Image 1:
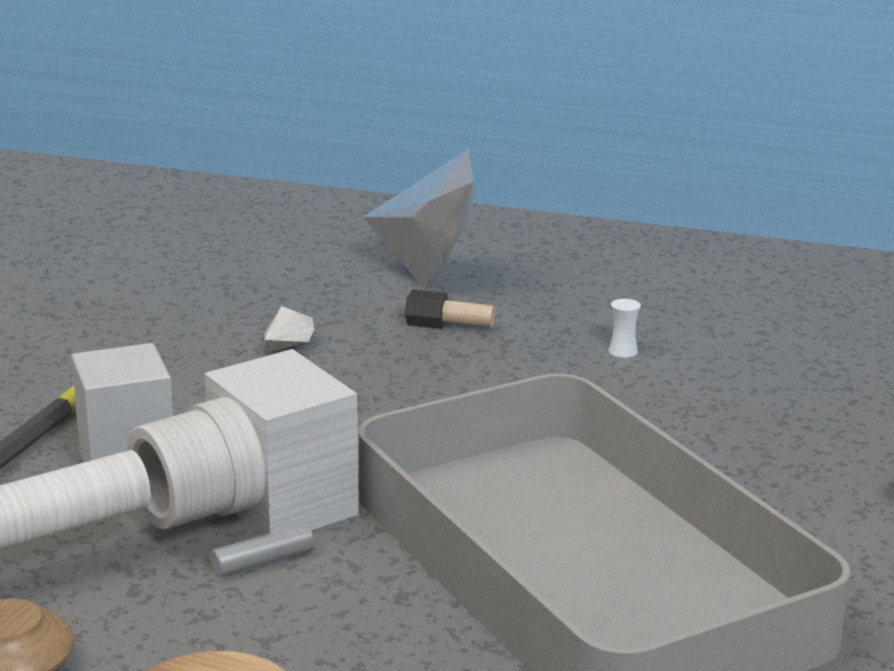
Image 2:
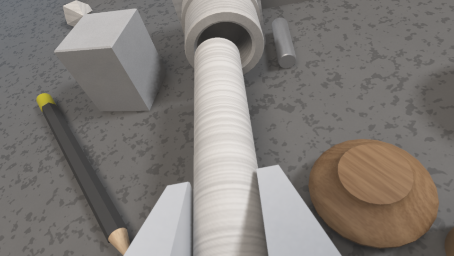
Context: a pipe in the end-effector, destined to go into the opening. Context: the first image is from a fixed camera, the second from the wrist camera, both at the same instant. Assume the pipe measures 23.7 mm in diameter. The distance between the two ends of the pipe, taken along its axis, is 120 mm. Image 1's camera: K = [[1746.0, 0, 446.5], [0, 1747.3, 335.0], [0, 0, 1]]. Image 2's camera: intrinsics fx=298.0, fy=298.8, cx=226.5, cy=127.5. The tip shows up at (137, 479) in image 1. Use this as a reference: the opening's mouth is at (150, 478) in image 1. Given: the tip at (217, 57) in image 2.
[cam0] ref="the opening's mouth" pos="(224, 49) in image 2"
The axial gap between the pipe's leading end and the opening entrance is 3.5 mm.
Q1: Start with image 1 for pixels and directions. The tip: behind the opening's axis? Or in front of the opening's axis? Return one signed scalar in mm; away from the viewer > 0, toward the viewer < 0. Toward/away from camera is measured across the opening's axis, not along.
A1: 4.9

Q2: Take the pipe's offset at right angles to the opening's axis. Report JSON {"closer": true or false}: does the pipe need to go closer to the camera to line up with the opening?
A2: {"closer": true}

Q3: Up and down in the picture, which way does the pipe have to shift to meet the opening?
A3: Down

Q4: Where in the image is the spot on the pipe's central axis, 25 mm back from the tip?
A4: (77, 496)

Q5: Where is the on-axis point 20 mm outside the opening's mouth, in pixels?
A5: (103, 492)

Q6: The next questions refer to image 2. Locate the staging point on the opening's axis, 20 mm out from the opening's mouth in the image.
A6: (228, 73)

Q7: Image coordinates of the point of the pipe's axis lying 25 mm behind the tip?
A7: (219, 89)

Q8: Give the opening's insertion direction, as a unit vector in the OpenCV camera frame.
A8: [-0.09, -0.75, 0.65]

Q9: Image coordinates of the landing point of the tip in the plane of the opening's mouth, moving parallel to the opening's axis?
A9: (216, 53)

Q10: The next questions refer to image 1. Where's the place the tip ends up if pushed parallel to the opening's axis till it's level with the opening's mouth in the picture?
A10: (145, 476)

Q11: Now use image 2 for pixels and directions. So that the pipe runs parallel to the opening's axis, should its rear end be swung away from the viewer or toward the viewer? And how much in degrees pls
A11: 0.4 degrees away
